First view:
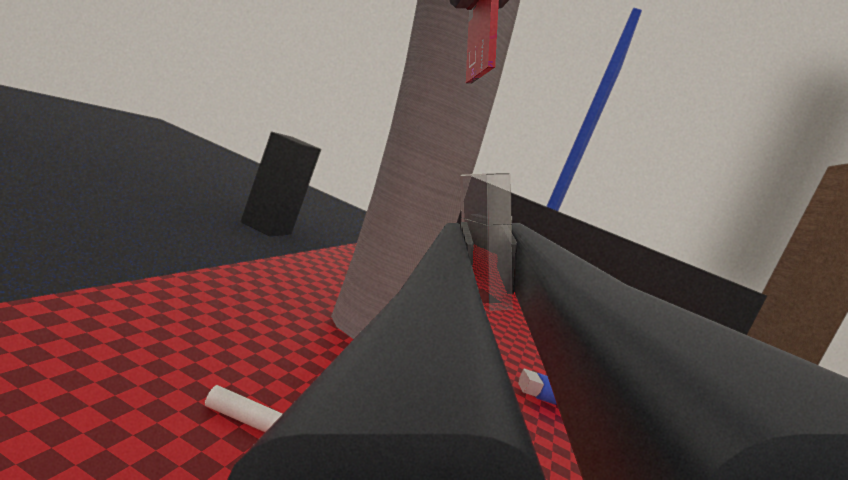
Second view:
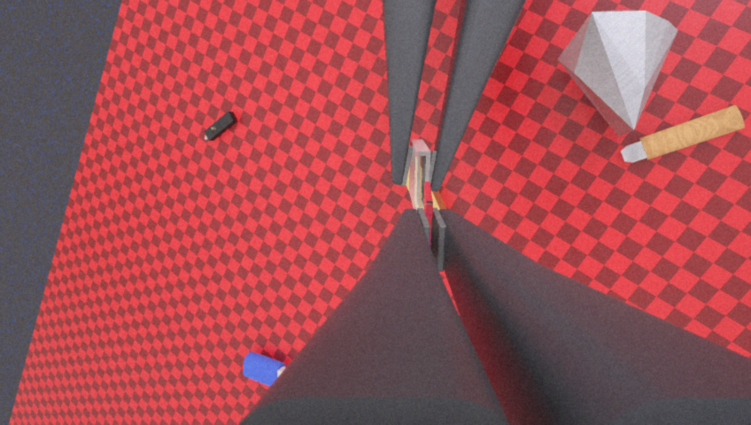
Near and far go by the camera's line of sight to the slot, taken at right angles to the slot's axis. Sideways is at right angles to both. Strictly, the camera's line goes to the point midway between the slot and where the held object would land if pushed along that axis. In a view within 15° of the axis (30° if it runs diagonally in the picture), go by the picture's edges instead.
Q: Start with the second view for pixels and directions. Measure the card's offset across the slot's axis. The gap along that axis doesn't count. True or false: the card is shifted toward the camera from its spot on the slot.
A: False
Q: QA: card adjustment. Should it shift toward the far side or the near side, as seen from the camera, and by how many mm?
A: Near side, 4 mm
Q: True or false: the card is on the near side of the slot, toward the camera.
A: False
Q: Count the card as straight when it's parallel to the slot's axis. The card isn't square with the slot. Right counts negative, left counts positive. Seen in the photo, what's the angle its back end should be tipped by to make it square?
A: -4°
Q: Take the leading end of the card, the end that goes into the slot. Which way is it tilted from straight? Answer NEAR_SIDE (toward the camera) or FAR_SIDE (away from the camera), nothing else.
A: FAR_SIDE
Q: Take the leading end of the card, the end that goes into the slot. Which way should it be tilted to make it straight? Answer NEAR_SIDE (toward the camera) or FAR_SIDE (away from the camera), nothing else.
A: NEAR_SIDE
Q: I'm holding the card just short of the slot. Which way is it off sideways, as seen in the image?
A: Left.
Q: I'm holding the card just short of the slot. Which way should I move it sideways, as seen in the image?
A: Right.
